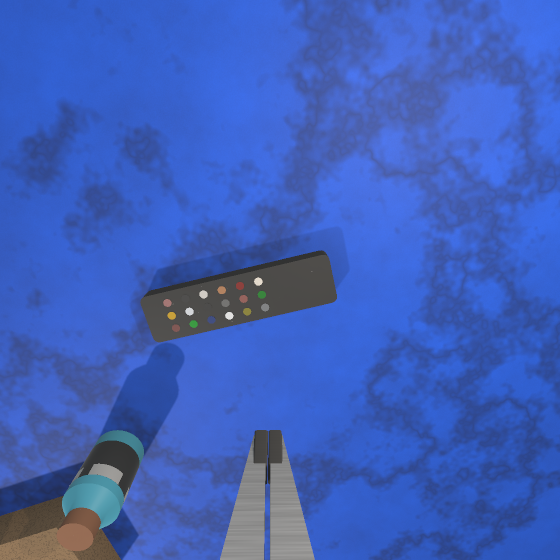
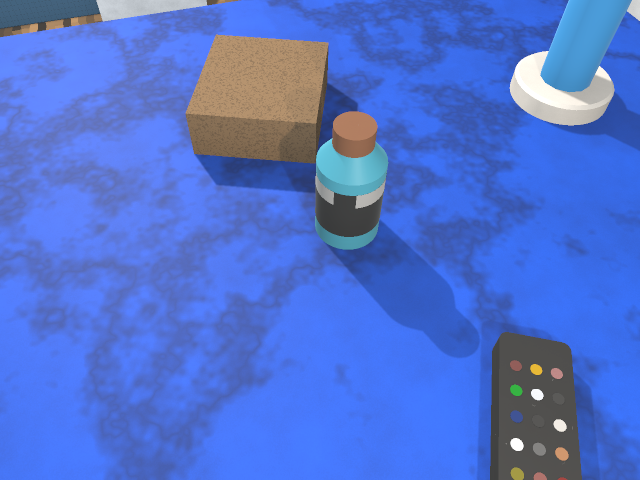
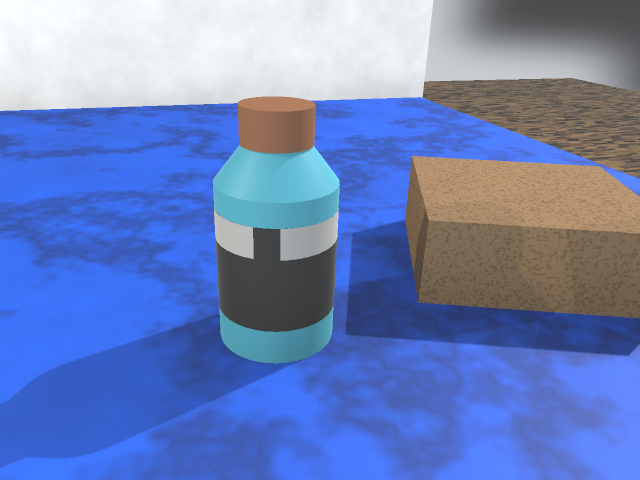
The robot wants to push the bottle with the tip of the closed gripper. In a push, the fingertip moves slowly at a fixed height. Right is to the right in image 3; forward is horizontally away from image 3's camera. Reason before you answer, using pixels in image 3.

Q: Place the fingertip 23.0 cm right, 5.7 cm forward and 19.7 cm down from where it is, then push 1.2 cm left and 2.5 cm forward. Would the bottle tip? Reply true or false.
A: Center of mass: (276, 242)
Path: (321, 370) to (291, 329)
The push is 1.0 cm up, and the edge of the base is 2.4 cm past the center of mass.
Tipping takes table friction over about 2.4, and most tables have less.
Answer: false
